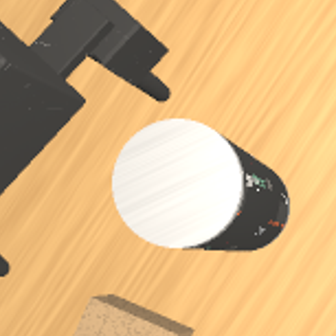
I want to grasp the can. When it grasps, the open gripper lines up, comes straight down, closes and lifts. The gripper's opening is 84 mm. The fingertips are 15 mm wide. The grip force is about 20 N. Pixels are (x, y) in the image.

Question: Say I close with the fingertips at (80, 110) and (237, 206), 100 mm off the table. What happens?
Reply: A finger hits the can on the way in.
